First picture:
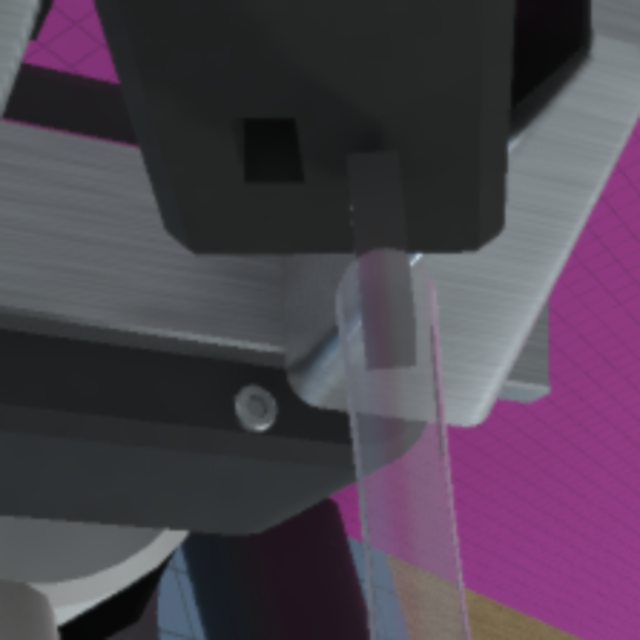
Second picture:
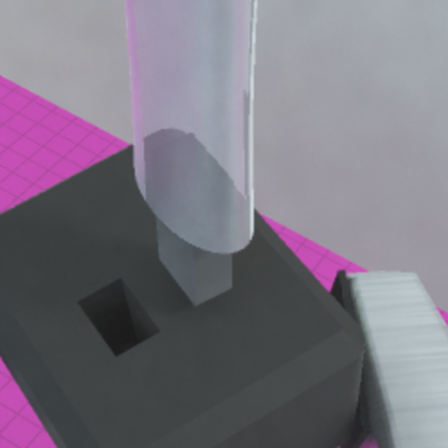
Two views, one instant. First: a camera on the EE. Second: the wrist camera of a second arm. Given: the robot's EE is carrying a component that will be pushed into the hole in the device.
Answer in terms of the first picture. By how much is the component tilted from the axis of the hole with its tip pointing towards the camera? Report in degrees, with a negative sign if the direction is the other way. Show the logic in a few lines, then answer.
Tip at (373, 178)
30 mm back along its center line: (413, 573)
If it were straight, that would be at (375, 575)
The difference has a component of 2.0 px closer to the camera
At about 5.72 px/mm, that's 2.0 / 5.72 = 0.3 mm
Its rear end leans asin(0.3 / 30) = 1° that way, so its tip points farther from the camera
Answer: -1
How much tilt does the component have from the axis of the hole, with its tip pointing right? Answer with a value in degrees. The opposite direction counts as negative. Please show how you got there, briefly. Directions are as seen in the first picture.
Tip at (373, 178)
30 mm back along its center line: (413, 573)
If it were straight, that would be at (375, 575)
The difference has a component of 37.2 px right
At about 14.74 px/mm, that's 37.2 / 14.74 = 2.5 mm
Its rear end leans asin(2.5 / 30) = 5° that way, so its tip points left
Answer: -5
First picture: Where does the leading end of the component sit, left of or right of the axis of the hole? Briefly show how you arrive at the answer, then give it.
Tip at (373, 178), hole at (268, 152)
Gap along the axis ≈ 1.4 mm
Pushed straight in, it lands at (373, 161)
Its miss has a component of 104.8 px right
Scale that way ≈ 14.1 px/mm
Offset = 104.8 / 14.1 = 7.4 mm
Answer: Right
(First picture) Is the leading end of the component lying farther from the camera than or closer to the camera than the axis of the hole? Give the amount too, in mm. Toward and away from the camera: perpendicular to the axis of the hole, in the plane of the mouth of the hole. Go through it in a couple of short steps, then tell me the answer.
The first picture: tip at (373, 178), hole at (268, 152)
The second picture: tip at (195, 275), hole at (118, 316)
Let g be the gap along the axis, d the offset away from the first picture's camera, and s the offset to the right in the first picture
s ≈ 7.4 mm
In the first picture it looks 1.2 mm out along the axis: 0.81 g + 0.59 d - 0.02 s = 1.2
In the second picture it looks 1.6 mm out along the axis: 0.57 g - 0.8 d + 0.16 s = 1.6
Solving: g = 1.3 mm, d = 0.4 mm
Answer: 0.4 mm farther
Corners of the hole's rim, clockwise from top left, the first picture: (229, 118), (295, 118), (305, 183), (243, 183)
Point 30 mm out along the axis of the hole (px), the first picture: (265, 551)
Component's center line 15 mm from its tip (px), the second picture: (191, 146)
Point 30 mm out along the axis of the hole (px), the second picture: (38, 39)
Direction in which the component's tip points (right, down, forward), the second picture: [0.03, 0.53, 0.85]
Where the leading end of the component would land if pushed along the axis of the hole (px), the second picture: (196, 284)
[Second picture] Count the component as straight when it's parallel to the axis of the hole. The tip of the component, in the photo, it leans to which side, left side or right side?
left
